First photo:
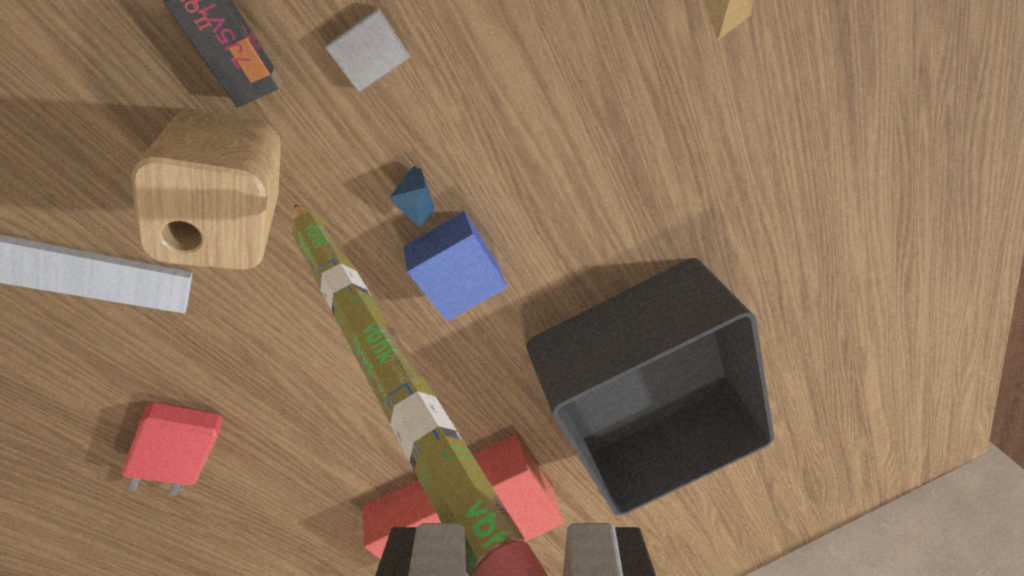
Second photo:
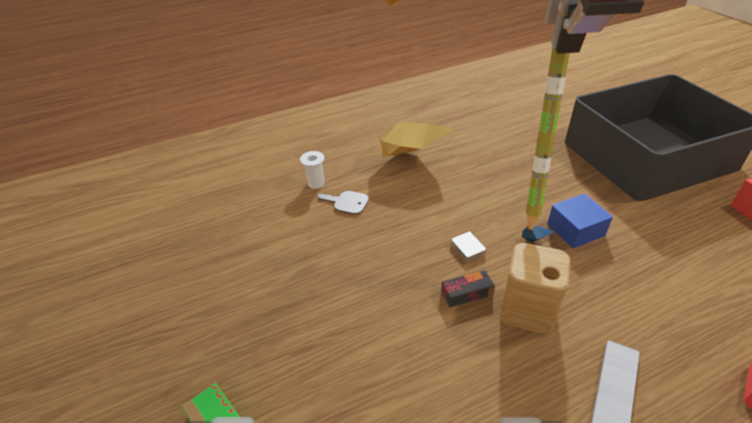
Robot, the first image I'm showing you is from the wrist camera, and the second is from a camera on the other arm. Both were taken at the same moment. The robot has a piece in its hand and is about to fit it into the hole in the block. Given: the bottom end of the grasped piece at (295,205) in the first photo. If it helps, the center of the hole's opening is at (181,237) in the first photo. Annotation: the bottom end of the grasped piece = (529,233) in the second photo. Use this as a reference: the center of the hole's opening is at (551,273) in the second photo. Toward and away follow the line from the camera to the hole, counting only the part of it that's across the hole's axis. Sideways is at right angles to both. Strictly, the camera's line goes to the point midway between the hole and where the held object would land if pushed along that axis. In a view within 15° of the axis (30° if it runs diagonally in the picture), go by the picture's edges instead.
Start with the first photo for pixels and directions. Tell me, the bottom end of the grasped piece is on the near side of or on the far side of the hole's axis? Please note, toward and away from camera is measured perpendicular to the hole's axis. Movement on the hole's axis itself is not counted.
near side
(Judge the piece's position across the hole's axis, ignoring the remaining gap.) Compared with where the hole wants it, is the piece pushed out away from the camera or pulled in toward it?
Pulled in
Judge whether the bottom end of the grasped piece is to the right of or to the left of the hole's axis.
right
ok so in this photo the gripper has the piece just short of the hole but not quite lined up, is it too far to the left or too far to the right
too far to the right
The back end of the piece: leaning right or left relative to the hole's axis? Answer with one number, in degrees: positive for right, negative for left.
16
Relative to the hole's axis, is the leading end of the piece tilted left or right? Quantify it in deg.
left, 16 degrees
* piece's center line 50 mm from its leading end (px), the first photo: (342,287)
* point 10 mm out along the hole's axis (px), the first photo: (173,253)
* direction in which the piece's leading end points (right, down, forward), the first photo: [-0.52, -0.54, 0.67]
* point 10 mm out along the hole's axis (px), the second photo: (554,262)
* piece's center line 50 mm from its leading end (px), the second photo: (541,165)
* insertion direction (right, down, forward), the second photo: [0.04, 0.75, 0.66]
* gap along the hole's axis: 0.3 mm
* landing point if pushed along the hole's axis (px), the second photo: (529,233)
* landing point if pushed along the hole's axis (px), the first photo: (295,205)
